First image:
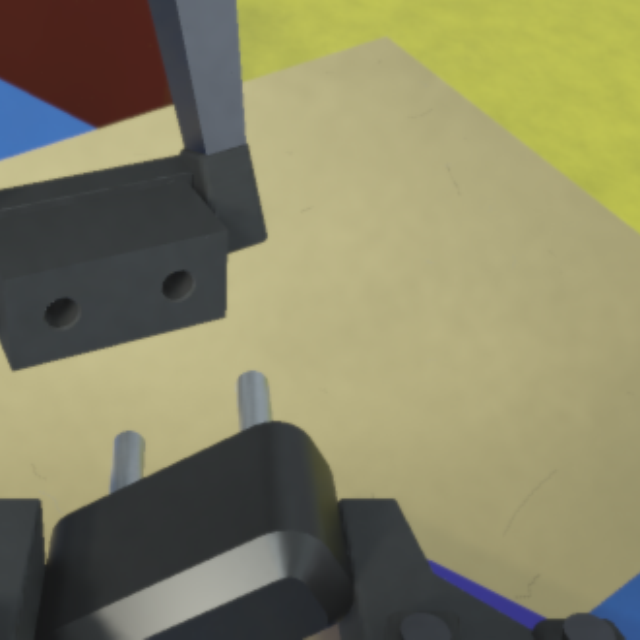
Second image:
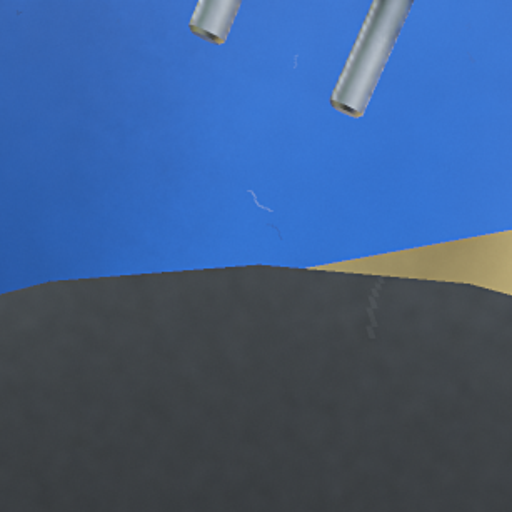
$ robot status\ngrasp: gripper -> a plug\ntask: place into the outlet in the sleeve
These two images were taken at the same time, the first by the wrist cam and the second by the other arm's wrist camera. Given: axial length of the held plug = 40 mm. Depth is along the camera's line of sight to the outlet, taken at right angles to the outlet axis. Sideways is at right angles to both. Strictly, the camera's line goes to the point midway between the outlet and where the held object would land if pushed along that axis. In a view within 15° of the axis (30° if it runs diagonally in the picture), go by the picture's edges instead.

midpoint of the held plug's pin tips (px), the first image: [190, 412]
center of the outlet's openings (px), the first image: [121, 300]
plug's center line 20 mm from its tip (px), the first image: [190, 516]
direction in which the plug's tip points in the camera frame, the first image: [0.00, -0.39, 0.92]
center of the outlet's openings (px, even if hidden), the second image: [267, 319]
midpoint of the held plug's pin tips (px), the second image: [276, 76]
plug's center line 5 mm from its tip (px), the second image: [295, 33]
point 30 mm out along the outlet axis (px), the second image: [277, 55]
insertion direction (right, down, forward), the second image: [-0.04, 1.00, 0.06]
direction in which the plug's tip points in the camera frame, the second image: [-0.41, 0.90, 0.18]
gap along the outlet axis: 28 mm
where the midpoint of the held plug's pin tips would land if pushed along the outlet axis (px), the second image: [267, 319]
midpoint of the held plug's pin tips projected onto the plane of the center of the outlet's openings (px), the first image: [121, 300]
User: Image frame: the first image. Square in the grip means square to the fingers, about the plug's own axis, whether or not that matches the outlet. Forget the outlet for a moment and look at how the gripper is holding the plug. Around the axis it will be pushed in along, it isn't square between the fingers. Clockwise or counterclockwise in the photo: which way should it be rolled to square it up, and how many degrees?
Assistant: clockwise, 30.3 degrees
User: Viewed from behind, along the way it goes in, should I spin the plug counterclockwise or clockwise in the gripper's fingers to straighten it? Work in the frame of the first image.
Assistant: clockwise
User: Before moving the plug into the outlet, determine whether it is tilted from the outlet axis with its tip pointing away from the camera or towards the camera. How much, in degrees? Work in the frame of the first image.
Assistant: 14.3 degrees away
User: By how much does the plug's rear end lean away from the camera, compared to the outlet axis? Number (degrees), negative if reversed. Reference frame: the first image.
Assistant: -14.3
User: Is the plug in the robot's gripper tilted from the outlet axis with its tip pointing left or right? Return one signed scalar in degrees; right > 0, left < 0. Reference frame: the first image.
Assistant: +18.4
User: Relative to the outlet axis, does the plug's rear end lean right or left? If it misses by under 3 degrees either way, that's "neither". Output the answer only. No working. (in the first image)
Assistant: left
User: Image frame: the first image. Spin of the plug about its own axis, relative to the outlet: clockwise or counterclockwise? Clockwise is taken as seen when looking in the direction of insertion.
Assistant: counterclockwise
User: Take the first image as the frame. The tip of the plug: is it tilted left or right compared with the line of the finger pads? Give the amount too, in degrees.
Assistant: 0.0 degrees
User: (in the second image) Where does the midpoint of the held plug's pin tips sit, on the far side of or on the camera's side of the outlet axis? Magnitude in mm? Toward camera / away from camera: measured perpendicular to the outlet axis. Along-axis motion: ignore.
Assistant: 0 mm
